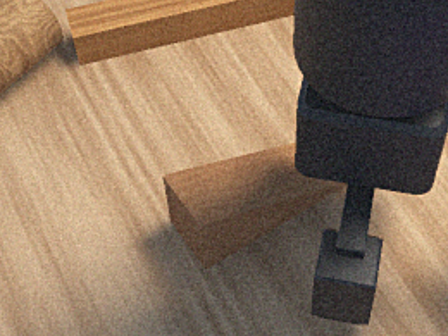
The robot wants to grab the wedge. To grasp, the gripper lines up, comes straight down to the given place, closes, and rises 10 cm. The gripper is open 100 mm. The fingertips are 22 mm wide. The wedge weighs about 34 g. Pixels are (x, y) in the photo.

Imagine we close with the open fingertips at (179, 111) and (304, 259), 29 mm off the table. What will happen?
It slips out of the fingers as they lift.
